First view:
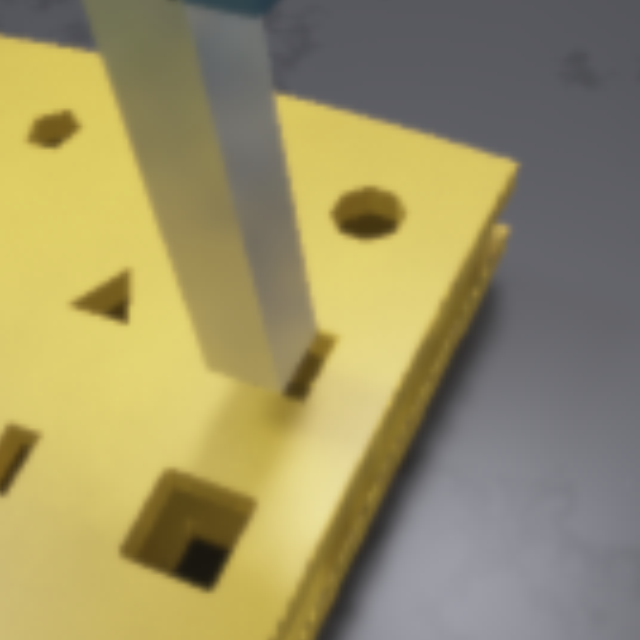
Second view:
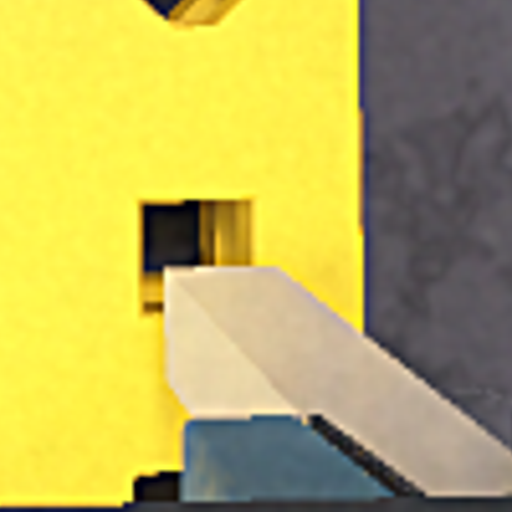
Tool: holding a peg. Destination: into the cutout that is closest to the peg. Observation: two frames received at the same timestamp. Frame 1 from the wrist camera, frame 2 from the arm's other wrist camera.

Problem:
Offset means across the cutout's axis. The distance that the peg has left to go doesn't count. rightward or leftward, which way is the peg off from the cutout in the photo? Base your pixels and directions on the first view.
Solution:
leftward
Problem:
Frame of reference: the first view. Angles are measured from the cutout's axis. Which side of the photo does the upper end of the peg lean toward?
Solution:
The left.
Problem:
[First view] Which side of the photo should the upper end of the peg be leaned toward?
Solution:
The right.
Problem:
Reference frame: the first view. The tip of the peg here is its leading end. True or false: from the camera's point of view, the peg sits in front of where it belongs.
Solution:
True
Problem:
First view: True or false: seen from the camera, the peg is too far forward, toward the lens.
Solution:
True
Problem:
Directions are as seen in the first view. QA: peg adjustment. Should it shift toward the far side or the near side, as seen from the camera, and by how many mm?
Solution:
Far side, 4.1 mm
